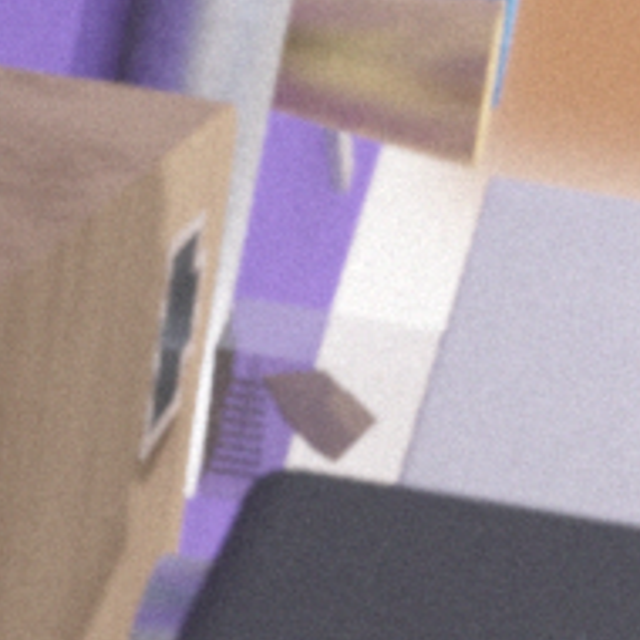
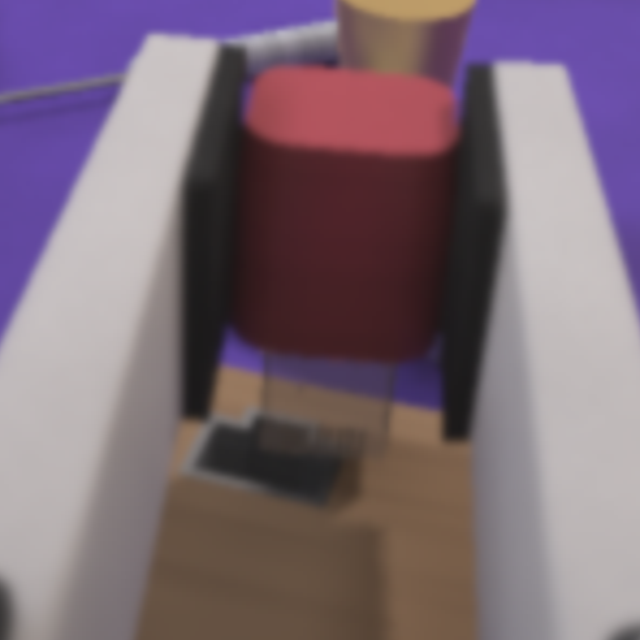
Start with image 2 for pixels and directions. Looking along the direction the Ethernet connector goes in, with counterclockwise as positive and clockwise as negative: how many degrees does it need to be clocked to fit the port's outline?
-12°
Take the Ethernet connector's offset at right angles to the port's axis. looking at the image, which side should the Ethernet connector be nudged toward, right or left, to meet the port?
left
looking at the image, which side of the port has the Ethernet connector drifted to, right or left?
right
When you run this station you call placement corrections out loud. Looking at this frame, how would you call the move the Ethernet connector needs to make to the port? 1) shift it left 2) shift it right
1
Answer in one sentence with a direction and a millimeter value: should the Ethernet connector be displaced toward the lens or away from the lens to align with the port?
It should be displaced 1.1 mm toward the lens.
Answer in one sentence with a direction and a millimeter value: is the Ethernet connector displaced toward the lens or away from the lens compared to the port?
It is displaced 1.1 mm away from the lens.
